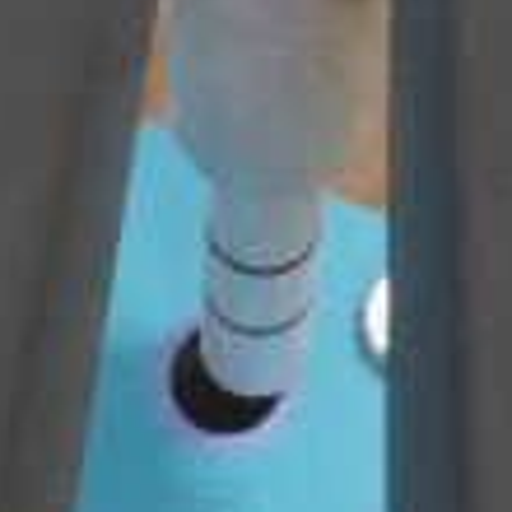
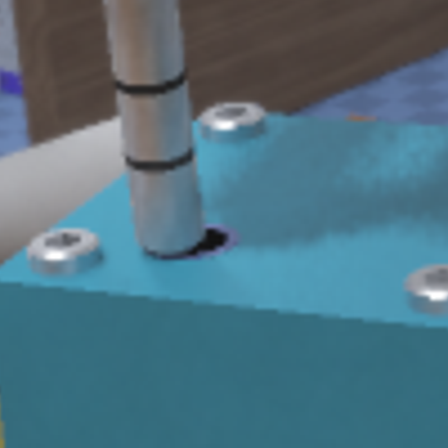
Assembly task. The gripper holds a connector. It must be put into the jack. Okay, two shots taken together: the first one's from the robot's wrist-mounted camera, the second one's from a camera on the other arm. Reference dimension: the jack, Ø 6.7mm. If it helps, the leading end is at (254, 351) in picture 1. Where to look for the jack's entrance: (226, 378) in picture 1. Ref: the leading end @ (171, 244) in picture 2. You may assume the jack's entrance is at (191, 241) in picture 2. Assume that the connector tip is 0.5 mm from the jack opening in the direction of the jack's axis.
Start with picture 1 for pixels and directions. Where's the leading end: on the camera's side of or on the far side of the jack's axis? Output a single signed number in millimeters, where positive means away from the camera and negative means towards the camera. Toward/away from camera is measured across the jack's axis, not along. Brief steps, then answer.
Picture 1: leading end at (254, 351), jack at (226, 378)
Picture 2: leading end at (171, 244), jack at (191, 241)
Let g be the gap along the axis, d the offset away from picture 1's camera, and s the offset to the right in picture 1
s ≈ 1.5 mm
In picture 1 it looks 1.6 mm out along the axis: 0.28 g + 0.96 d - 0.01 s = 1.6
In picture 2 it looks 0.0 mm out along the axis: 0.93 g - 0.35 d + 0.07 s = 0.0
Solving: g = 0.5 mm, d = 1.5 mm
Final answer: 1.5

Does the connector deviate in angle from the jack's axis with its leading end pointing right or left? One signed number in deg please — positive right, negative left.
1

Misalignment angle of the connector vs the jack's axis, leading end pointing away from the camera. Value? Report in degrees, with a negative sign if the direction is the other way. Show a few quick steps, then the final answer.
Leading end at (254, 351)
30 mm back along its center line: (271, 101)
If it were straight, that would be at (274, 176)
The difference has a component of 76.3 px away from the camera
At about 18.86 px/mm, that's 76.3 / 18.86 = 4.0 mm
Its rear end leans asin(4.0 / 30) = 8° that way, so its leading end points towards the camera
Final answer: -8
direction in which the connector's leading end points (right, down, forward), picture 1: [-0.07, 0.65, 0.76]
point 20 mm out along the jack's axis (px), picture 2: (167, 31)
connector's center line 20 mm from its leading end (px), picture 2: (145, 44)
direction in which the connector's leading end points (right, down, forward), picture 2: [0.14, 0.93, 0.33]
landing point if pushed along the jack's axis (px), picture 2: (172, 248)
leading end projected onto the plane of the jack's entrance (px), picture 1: (254, 354)

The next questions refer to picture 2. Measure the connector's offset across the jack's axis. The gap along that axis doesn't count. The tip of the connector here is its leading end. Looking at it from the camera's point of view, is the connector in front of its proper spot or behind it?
front
